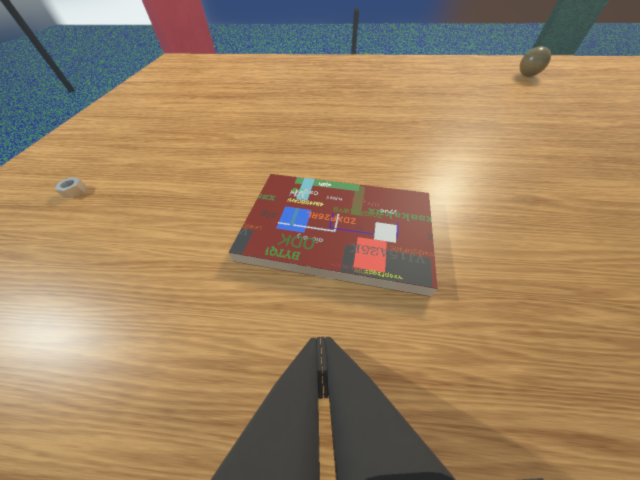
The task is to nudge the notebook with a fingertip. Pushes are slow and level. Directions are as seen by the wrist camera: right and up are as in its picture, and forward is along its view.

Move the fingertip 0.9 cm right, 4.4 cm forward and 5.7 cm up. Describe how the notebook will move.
It slides along with almost no turn.

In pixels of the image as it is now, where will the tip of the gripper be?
(332, 250)

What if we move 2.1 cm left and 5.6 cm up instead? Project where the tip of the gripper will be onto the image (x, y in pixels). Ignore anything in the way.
(286, 254)

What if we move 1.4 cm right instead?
(344, 347)
